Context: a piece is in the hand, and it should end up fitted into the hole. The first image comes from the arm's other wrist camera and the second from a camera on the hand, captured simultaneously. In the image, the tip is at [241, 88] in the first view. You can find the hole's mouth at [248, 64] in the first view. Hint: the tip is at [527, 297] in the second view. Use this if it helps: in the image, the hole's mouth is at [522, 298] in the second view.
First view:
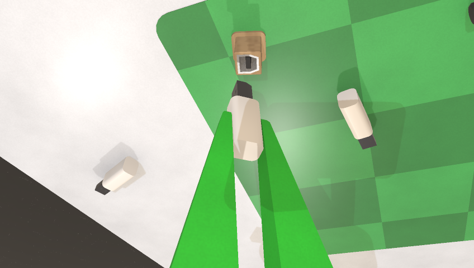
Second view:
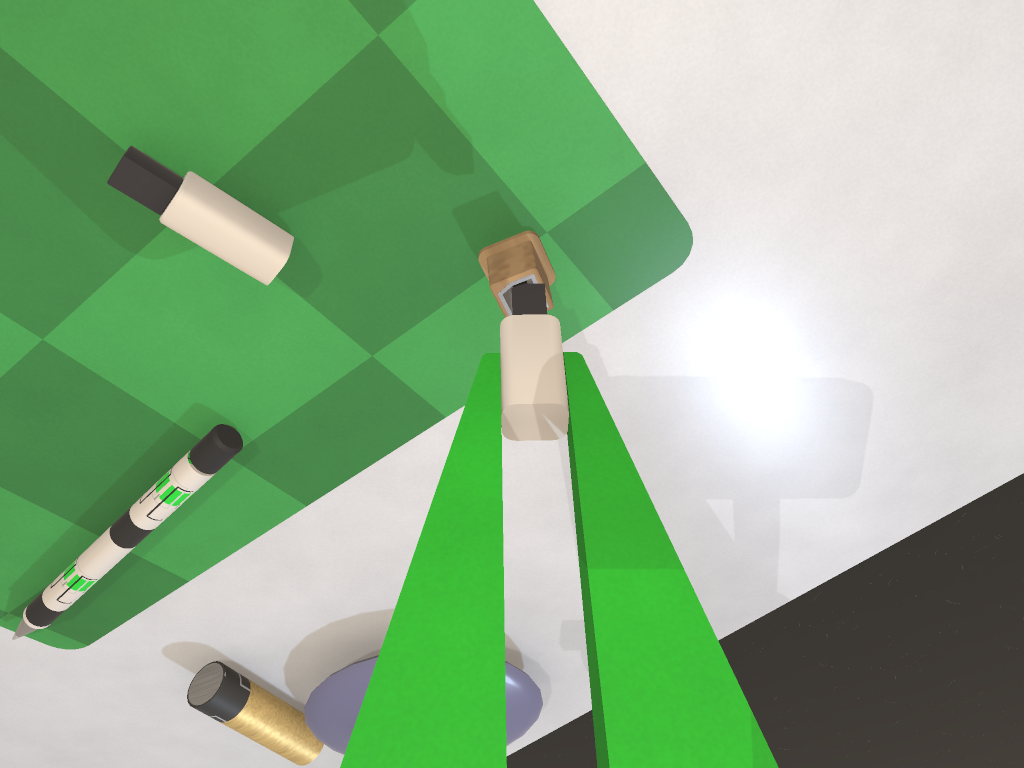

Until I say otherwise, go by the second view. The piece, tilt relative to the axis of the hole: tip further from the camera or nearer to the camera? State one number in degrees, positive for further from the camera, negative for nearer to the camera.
-3
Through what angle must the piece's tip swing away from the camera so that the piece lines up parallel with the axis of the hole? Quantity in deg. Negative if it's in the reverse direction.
3
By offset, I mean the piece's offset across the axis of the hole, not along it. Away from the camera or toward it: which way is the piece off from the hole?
toward
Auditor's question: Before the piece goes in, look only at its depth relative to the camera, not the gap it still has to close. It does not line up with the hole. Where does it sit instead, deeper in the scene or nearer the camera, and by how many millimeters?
Nearer the camera, 7 mm
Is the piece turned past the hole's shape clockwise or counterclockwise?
clockwise
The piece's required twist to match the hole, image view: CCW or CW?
CCW
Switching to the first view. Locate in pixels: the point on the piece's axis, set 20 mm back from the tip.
[243, 118]
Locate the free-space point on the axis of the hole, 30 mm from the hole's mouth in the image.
[245, 108]
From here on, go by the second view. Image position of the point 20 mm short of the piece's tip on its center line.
[531, 357]
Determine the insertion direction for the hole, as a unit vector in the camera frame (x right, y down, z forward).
[-0.08, -0.66, 0.75]
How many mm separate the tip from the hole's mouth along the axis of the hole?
10 mm
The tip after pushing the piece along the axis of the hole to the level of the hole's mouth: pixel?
[523, 273]
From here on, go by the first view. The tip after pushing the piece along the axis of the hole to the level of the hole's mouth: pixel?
[242, 75]
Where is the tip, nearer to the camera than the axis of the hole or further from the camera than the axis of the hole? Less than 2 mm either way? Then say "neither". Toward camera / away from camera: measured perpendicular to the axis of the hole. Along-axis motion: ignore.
Further
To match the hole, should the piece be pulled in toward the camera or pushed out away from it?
Pulled in
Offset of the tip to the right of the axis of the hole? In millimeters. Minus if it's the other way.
-2
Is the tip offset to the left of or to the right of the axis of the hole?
Left
